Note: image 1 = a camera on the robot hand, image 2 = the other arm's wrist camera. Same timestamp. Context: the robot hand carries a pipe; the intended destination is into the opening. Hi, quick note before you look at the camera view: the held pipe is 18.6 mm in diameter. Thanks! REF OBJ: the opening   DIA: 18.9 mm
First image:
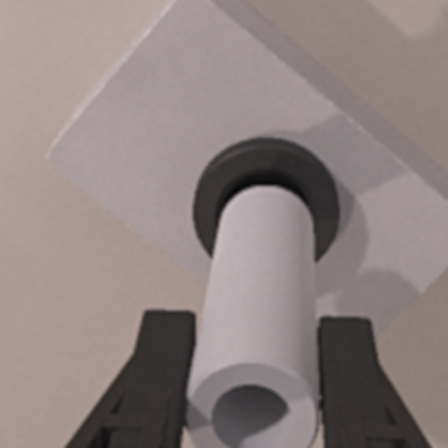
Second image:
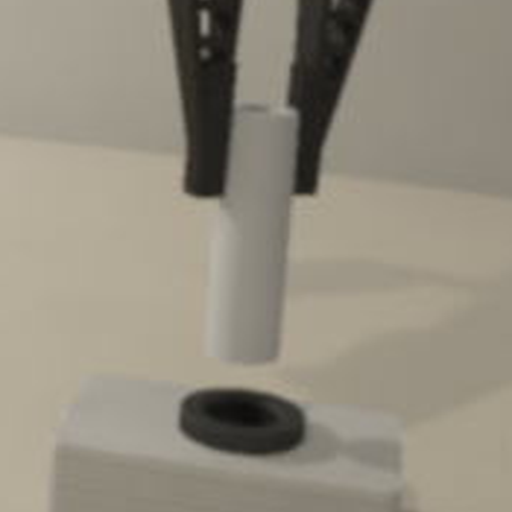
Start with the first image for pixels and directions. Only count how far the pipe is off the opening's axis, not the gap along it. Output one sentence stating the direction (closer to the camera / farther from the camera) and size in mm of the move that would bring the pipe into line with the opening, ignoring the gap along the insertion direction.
Move it 4 mm farther from the camera.
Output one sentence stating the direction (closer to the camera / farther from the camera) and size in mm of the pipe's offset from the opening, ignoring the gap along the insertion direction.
The pipe is 4 mm closer to the camera.
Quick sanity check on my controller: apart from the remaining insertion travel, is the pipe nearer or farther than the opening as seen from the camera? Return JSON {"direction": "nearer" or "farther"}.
{"direction": "nearer"}
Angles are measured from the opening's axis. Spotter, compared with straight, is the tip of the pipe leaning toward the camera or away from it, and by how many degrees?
Away from the camera, 2°
